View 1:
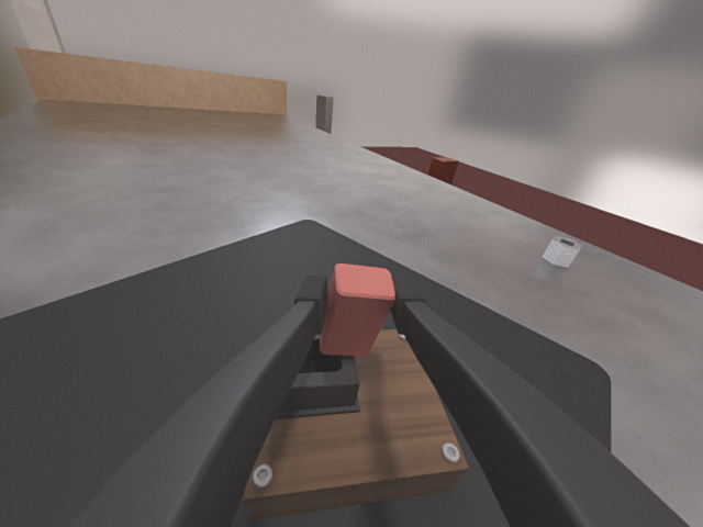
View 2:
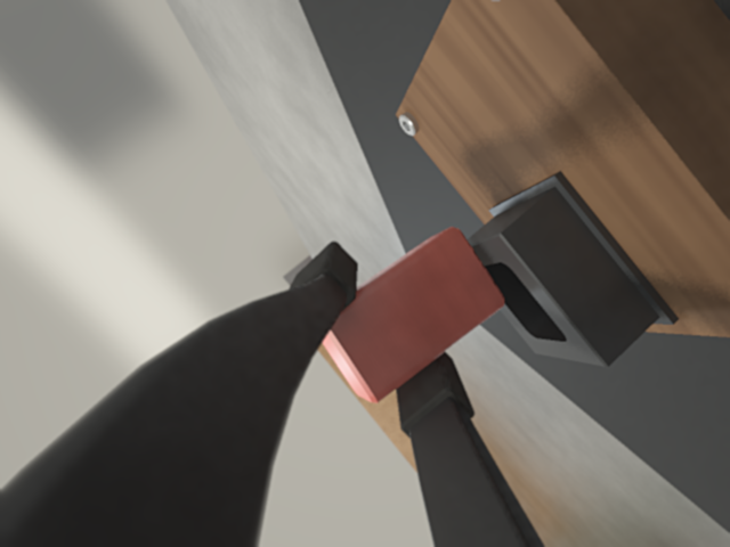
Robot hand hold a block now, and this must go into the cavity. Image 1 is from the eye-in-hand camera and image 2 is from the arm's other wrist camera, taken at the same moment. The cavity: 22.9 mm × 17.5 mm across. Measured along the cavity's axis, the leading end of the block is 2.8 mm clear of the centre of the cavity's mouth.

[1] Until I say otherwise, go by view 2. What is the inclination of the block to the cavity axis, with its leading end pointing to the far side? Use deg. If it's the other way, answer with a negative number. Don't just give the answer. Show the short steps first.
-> If it were straight, the block would be seen about 72° from end-on
It's seen about 64° from end-on
Its tail end leans 72 - 64 = 8° to the near side, so its leading end points to the far side
=> +8
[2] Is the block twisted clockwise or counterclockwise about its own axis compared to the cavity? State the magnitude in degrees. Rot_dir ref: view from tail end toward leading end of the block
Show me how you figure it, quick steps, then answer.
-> Across its leading end, its midline runs from (445, 233) to (490, 303)
Matched to the cavity, that would run from (444, 233) to (490, 303)
So it's rolled about 2° clockwise
=> 2° clockwise
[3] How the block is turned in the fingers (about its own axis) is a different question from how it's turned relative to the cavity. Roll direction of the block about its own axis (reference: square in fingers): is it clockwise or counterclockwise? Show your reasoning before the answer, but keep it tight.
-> Across its leading end, its midline runs from (445, 233) to (490, 303)
Square in the fingers, that would run from (447, 232) to (488, 303)
So it's rolled about 6° counterclockwise
=> Counterclockwise
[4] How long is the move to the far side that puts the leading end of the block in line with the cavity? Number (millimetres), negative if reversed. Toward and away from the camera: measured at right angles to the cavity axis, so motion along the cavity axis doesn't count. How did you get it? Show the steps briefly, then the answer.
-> View 2: leading end at (467, 268), cavity at (519, 302)
View 1: leading end at (343, 339), cavity at (314, 354)
Let g be the gap along the axis, d the offset away from view 2's camera, and s the offset downward in view 2
s ≈ -14.0 mm
In view 2 it looks 3.0 mm out along the axis: 0.94 g + 0.34 d + 0.02 s = 3.0
In view 1 it looks 6.7 mm out along the axis: 0.62 g + 0.75 d - 0.24 s = 6.7
Solving: g = 2.7 mm, d = 2.2 mm
=> -2.2
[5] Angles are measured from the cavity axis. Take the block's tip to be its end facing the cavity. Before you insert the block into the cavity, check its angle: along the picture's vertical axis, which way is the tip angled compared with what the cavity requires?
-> Down
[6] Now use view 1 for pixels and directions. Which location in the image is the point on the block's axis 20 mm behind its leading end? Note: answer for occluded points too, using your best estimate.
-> (354, 311)
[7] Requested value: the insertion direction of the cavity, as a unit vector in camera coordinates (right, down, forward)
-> [-0.11, 0.83, 0.54]
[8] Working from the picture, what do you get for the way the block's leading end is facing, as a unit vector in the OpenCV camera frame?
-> [-0.23, 0.75, 0.62]
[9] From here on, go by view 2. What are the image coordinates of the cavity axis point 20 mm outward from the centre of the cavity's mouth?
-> (456, 359)
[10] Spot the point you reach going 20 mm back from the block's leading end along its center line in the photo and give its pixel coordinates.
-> (403, 314)
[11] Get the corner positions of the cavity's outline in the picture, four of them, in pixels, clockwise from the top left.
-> (475, 267), (505, 260), (571, 343), (532, 338)
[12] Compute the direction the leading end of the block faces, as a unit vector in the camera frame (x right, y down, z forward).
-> [0.80, -0.53, 0.27]
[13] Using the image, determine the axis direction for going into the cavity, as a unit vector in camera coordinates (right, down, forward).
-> [0.76, -0.63, 0.15]
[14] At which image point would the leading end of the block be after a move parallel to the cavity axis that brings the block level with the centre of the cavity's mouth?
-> (476, 261)
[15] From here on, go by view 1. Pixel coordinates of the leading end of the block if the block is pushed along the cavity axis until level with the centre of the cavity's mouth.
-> (343, 344)
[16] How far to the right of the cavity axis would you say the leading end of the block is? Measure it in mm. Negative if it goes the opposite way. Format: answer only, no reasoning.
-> +12.1
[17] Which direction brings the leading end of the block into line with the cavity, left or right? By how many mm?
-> 12.1 mm left
